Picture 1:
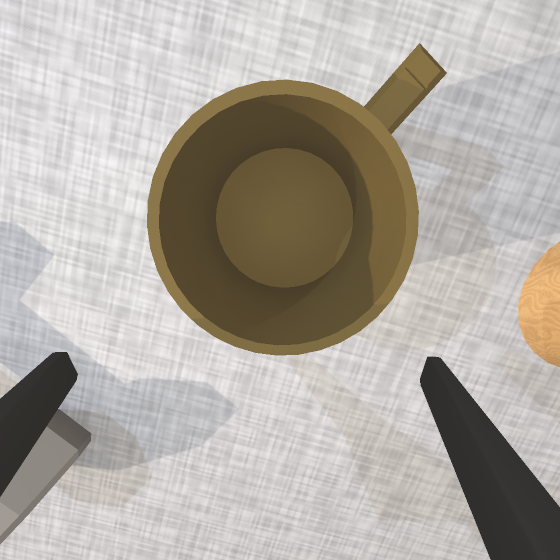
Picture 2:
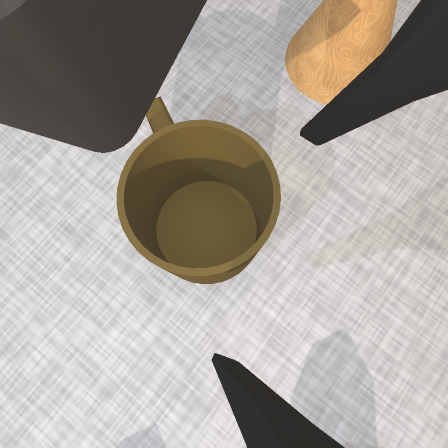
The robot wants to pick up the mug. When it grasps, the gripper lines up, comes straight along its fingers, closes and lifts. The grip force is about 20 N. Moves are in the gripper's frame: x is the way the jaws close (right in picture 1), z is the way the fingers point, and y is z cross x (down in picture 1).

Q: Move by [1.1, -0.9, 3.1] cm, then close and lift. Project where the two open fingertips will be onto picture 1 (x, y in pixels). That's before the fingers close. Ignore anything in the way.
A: [140, 281] and [428, 283]

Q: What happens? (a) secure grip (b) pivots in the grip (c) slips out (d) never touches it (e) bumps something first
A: a
